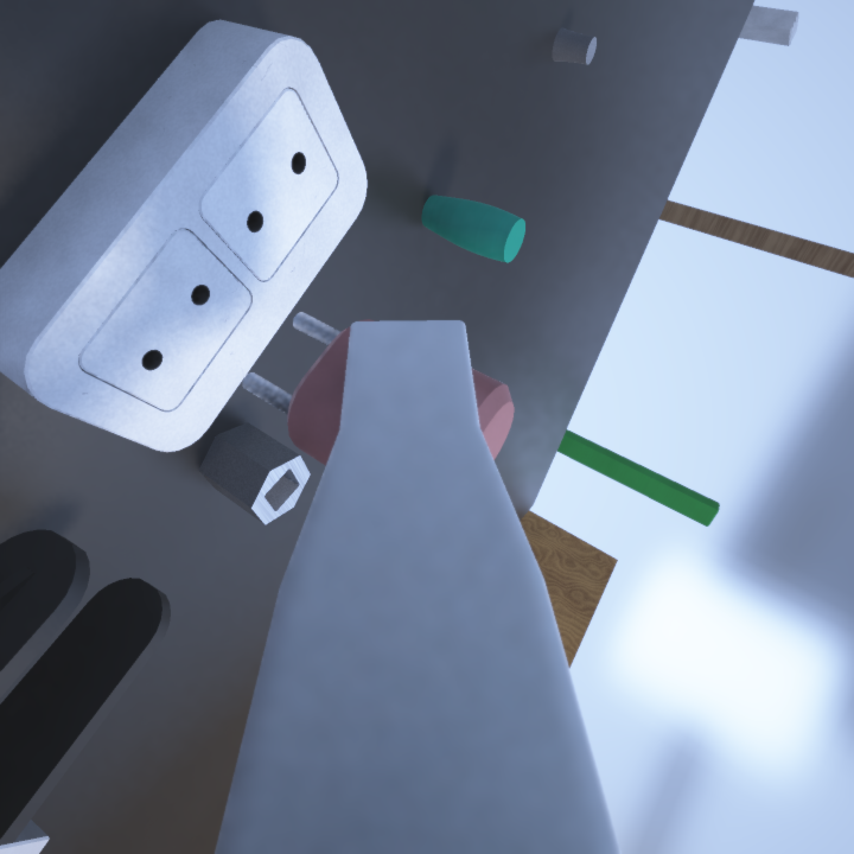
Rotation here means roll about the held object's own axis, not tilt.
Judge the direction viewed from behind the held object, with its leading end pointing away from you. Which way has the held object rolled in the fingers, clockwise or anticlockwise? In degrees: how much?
Anticlockwise, 18.4 degrees

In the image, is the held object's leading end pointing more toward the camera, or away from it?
Away
